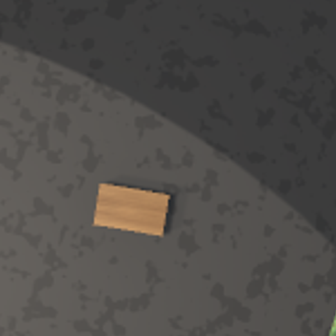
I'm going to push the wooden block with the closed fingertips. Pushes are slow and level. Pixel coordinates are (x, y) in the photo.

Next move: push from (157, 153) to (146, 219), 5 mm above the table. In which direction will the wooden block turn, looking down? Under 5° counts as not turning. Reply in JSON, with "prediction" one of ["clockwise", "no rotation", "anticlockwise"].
{"prediction": "clockwise"}
